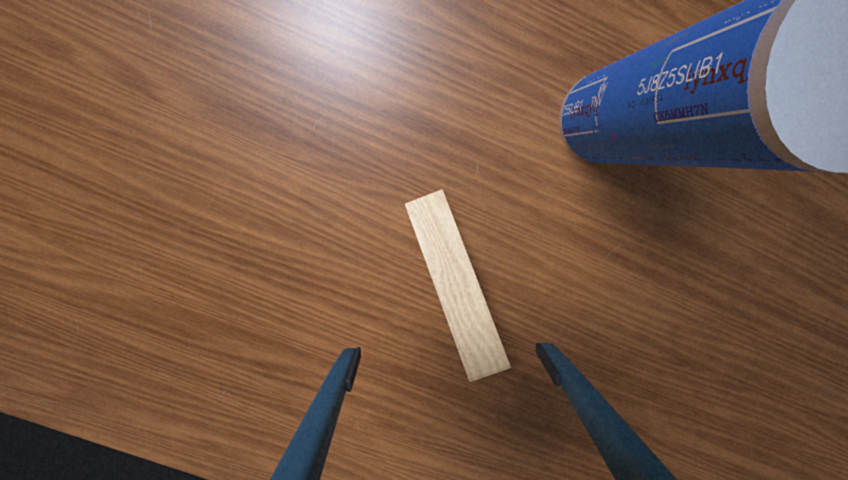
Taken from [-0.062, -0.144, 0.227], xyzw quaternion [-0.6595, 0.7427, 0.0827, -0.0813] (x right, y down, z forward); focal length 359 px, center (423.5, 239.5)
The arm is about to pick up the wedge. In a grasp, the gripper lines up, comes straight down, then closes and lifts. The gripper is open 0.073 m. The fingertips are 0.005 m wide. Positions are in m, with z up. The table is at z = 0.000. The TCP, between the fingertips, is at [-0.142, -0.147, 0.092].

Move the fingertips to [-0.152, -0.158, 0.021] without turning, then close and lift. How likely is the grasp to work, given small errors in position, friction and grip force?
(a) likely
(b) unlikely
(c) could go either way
a
